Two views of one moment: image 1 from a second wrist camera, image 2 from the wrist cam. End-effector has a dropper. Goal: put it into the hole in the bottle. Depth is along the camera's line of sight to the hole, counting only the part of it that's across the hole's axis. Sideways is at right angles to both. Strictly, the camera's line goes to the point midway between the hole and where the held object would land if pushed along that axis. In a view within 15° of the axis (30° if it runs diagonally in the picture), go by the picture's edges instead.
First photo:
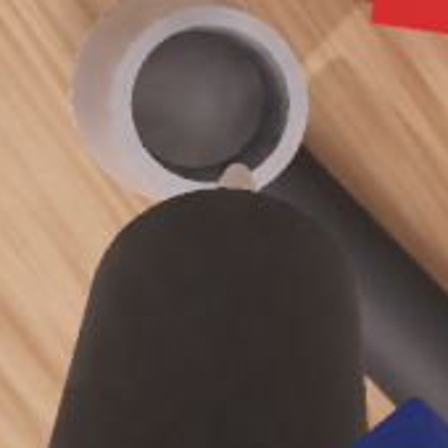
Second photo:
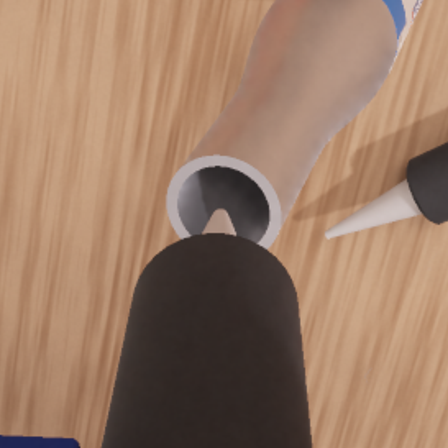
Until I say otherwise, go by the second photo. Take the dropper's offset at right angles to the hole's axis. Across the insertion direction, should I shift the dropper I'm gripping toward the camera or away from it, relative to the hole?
I should shift it away from the camera.

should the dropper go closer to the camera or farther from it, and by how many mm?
farther from the camera, 5 mm

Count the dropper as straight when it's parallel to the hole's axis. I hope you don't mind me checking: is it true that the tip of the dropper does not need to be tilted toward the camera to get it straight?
No

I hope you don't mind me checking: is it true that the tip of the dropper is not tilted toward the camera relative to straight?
Yes

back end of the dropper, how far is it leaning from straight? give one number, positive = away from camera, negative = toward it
-13°

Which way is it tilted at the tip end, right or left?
left

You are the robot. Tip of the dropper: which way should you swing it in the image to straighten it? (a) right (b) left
a
